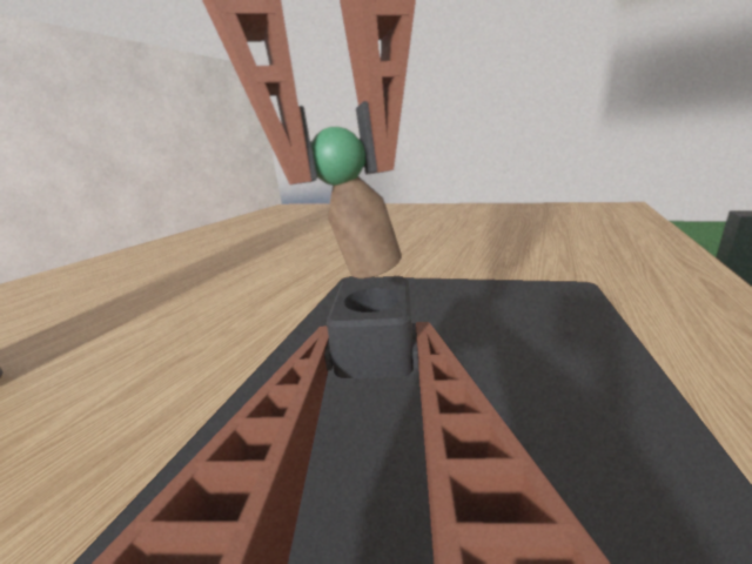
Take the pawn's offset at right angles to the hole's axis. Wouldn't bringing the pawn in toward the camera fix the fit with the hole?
No

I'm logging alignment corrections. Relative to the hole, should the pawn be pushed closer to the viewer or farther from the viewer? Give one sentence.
It should be pushed farther from the viewer.

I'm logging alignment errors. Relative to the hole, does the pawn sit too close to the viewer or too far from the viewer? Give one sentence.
It sits too close to the viewer.

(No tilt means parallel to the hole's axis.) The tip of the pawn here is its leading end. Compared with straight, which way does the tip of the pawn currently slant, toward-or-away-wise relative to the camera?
Away from the camera

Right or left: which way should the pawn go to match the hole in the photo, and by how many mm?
Left, 2.6 mm

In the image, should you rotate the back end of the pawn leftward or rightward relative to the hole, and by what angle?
Rightward, 14°

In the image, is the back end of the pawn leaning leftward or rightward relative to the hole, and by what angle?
Leftward, 14°

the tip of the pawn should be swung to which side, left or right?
left
